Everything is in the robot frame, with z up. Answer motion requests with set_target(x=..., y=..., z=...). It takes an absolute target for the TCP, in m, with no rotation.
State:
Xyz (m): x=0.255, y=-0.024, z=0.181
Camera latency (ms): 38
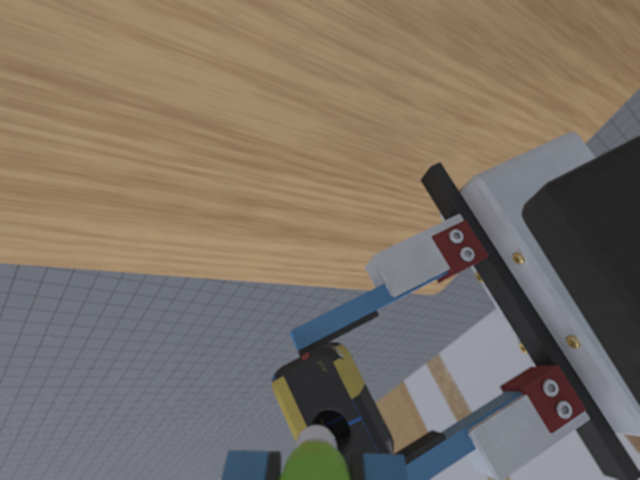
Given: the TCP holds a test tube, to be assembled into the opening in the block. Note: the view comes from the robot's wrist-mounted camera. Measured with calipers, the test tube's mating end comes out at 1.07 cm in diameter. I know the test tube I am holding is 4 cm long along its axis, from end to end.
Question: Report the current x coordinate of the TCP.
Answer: 0.255 m
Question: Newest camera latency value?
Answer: 38 ms
